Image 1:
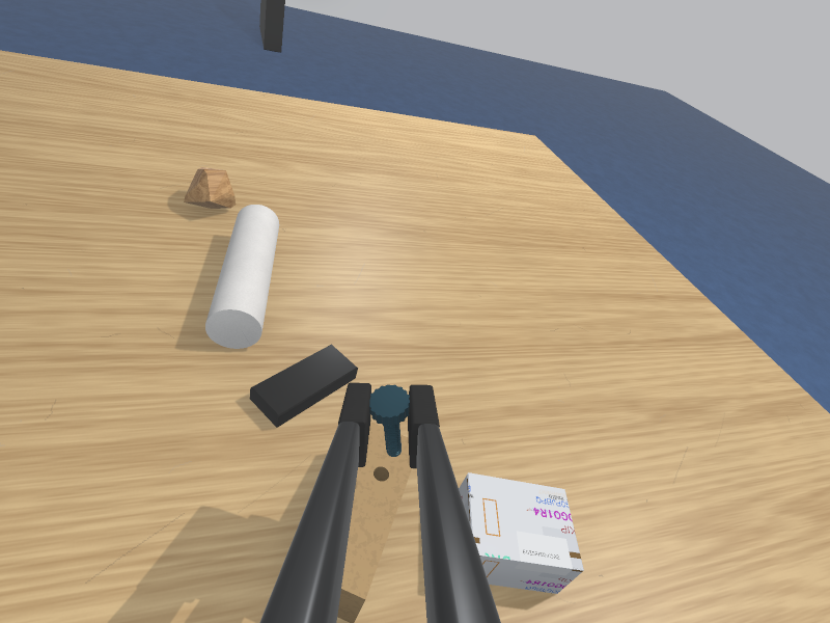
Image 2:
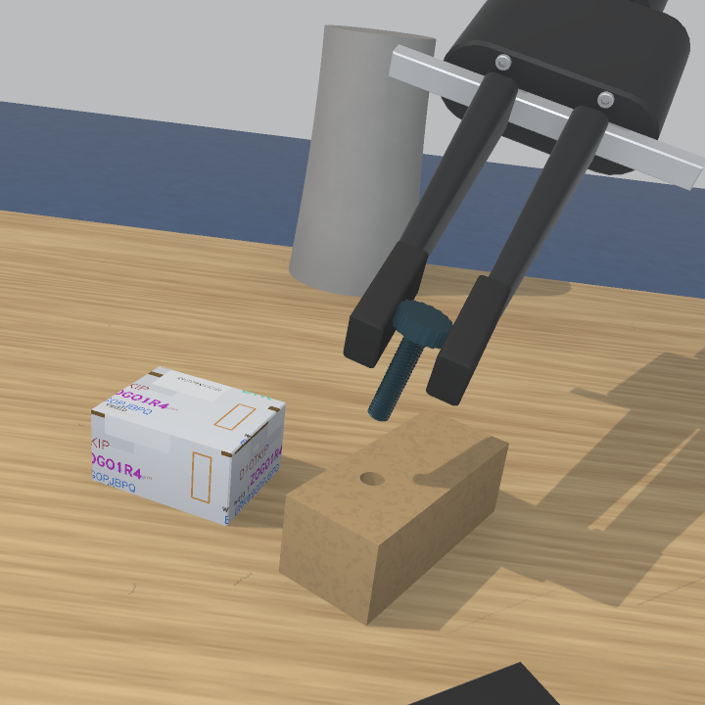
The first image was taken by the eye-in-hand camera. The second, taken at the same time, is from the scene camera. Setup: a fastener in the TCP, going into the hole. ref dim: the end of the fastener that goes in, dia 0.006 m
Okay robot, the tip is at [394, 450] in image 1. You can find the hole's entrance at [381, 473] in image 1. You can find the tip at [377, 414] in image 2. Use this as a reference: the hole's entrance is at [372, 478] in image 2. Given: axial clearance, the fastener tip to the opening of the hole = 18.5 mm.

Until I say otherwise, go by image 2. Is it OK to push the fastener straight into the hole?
Not yet. Tilt the fastener's upper end 15.8 degrees left and 2.9 degrees farther from the camera, pivoting on its tip. Shift the fastener 0.9 mm right and 1.1 mm closer to the camera. Then guide it straight in.
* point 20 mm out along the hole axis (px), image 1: [392, 446]
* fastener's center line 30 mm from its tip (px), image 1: [389, 401]
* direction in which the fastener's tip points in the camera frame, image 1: [0.03, 0.76, 0.65]
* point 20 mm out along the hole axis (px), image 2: [381, 412]
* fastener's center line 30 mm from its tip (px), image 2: [426, 317]
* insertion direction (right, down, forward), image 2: [-0.11, 0.91, 0.40]
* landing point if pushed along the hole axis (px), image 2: [369, 476]
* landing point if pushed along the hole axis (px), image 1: [383, 476]
